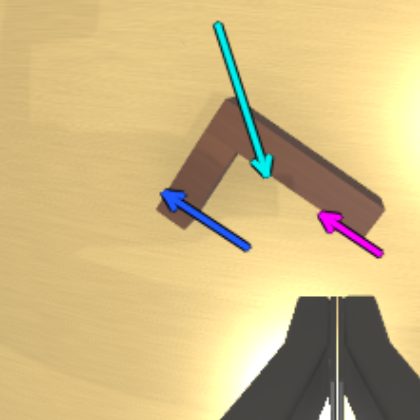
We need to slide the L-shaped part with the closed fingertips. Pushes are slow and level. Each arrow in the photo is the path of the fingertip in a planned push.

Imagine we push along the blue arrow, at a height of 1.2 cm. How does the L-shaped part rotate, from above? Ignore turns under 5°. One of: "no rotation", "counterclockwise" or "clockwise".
clockwise

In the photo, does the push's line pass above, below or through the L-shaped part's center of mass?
Below it

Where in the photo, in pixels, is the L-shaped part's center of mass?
[262, 169]

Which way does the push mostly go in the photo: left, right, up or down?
left

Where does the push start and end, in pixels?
From [247, 247] to [165, 193]
